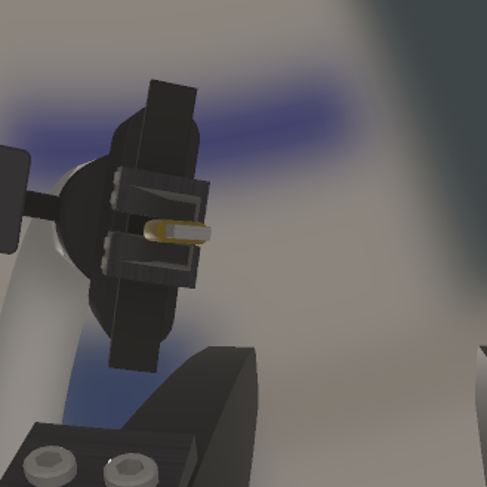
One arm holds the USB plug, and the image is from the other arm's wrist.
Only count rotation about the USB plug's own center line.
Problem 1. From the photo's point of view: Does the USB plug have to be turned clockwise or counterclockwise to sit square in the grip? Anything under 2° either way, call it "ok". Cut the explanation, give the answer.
clockwise
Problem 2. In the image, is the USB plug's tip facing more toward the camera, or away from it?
toward
